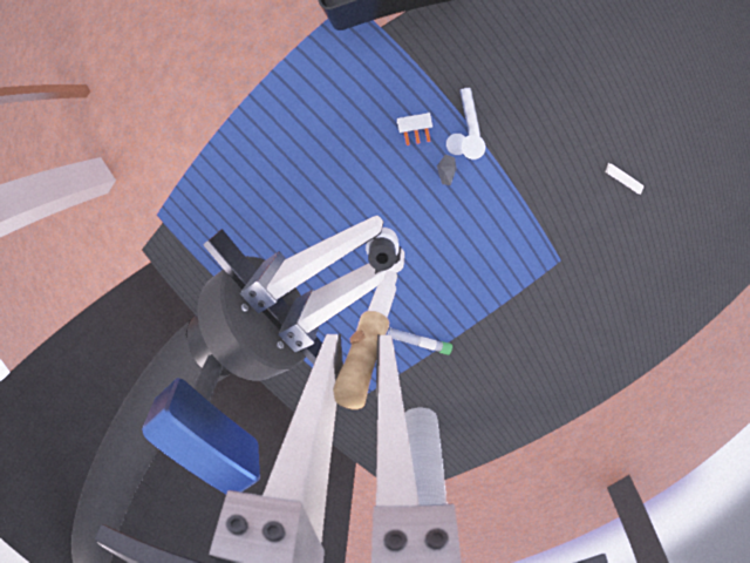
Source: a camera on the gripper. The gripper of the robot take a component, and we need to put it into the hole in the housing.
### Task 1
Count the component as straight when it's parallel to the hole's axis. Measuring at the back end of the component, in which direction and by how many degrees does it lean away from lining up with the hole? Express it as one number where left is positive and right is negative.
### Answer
+13°
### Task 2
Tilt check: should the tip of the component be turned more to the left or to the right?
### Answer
left
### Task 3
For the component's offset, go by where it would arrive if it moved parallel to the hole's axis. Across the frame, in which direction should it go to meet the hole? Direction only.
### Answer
left
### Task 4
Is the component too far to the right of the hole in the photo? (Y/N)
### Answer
Y
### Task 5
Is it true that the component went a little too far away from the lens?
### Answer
Yes
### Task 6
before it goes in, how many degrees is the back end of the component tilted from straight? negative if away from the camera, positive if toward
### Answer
-8°
